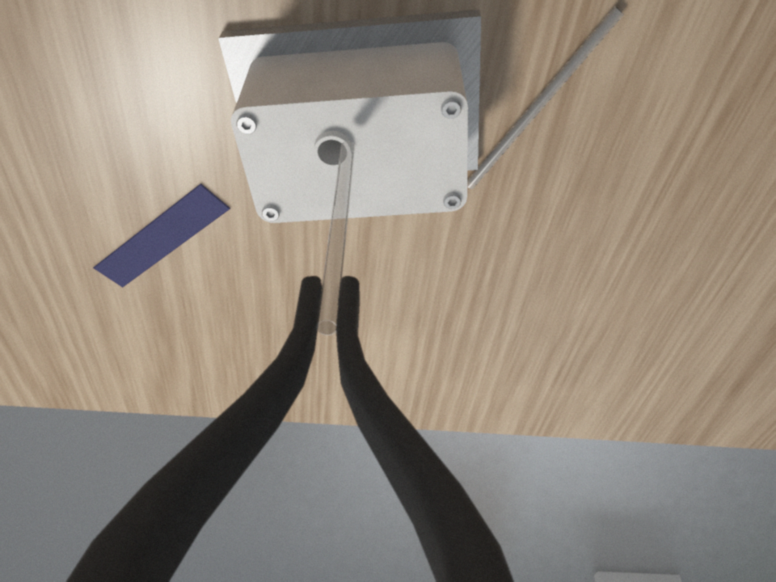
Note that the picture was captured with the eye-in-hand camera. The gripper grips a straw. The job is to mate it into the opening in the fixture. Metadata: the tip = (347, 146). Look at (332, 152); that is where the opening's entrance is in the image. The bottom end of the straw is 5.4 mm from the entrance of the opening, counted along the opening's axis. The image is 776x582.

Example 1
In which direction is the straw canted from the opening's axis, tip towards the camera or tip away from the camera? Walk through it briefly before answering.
If it were straight, the straw would be seen about 32° from end-on
It's seen about 25° from end-on
Its back end leans 32 - 25 = 7° towards the camera, so its tip points away from the camera
Final answer: Away

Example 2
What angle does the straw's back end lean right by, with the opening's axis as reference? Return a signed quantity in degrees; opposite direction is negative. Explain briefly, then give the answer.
Tip at (347, 146)
50 mm back along its center line: (338, 229)
If it were straight, that would be at (339, 246)
The difference has a component of 3.0 px left
At about 3.76 px/mm, that's 3.0 / 3.76 = 0.8 mm
Its back end leans asin(0.8 / 50) = 1° that way, so its tip points right
Final answer: -1

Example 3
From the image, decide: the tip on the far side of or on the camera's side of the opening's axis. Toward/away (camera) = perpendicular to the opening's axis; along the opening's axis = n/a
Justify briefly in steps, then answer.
Tip at (347, 146), opening at (332, 152)
Gap along the axis ≈ 5.4 mm
Pushed straight in, it lands at (348, 138)
Its miss has a component of 16.4 px towards the camera
Scale that way ≈ 2.59 px/mm
Offset = 16.4 / 2.59 = 6.3 mm
Final answer: Camera's side

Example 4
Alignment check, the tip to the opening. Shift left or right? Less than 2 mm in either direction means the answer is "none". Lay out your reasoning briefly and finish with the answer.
Tip at (347, 146), opening at (332, 152)
Gap along the axis ≈ 5.4 mm
Pushed straight in, it lands at (348, 138)
Its miss has a component of 14.9 px right
Scale that way ≈ 2.99 px/mm
Offset = 14.9 / 2.99 = 5.0 mm
Final answer: Left
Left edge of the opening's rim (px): (317, 150)
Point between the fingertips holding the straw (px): (331, 286)
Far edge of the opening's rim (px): (331, 165)
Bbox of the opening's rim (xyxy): [317, 139, 347, 165]
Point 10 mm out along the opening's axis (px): (330, 169)
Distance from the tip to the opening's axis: 8.1 mm
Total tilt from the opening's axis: 6°
